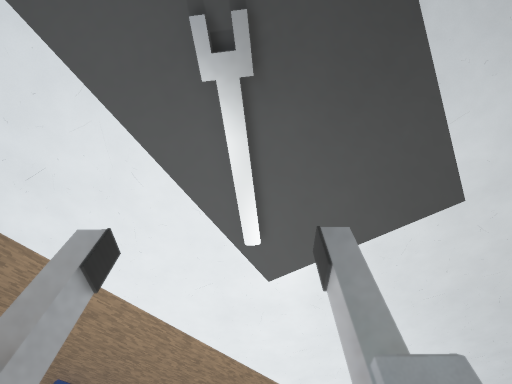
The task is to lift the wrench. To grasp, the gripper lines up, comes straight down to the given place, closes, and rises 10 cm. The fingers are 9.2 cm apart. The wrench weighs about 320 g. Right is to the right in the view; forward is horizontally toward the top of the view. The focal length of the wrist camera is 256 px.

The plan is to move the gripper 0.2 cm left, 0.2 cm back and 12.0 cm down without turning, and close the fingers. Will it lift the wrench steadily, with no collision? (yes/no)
yes

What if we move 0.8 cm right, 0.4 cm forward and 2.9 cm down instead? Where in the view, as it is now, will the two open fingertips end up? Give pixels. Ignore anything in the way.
(153, 198) and (320, 197)

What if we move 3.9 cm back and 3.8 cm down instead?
(159, 244) and (296, 243)

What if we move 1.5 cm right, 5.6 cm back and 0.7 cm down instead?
(173, 301) and (325, 299)

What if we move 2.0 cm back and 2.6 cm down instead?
(146, 234) and (301, 232)

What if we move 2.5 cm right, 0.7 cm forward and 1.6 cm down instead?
(177, 209) and (360, 207)

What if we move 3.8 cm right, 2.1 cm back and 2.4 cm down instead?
(209, 238) and (366, 237)

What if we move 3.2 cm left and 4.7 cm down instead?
(99, 188) and (248, 186)

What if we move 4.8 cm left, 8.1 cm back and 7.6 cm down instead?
(128, 248) and (232, 247)
